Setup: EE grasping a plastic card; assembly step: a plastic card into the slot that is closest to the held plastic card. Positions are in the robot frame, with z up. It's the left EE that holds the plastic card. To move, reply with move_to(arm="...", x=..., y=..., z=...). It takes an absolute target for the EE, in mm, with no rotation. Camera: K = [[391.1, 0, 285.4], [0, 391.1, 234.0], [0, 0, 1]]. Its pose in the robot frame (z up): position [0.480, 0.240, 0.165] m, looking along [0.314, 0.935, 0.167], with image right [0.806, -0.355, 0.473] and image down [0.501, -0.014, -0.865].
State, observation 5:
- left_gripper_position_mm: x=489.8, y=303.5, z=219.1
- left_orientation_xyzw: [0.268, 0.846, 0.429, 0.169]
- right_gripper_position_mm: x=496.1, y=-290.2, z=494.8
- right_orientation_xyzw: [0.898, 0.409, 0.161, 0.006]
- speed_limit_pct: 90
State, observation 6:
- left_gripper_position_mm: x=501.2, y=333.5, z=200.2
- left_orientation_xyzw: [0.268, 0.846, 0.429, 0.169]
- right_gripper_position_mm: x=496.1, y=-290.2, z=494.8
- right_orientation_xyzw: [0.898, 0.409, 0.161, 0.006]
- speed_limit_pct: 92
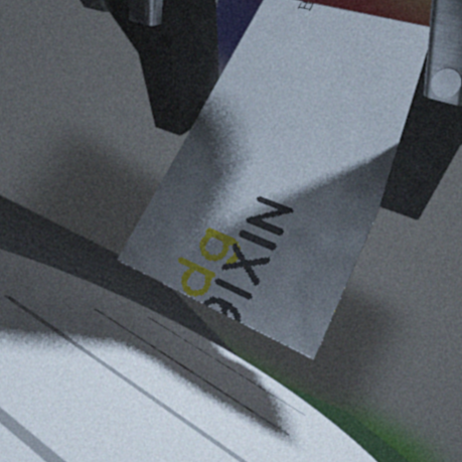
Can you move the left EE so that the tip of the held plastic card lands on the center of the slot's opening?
move_to(arm="left", x=503.4, y=333.7, z=186.0)
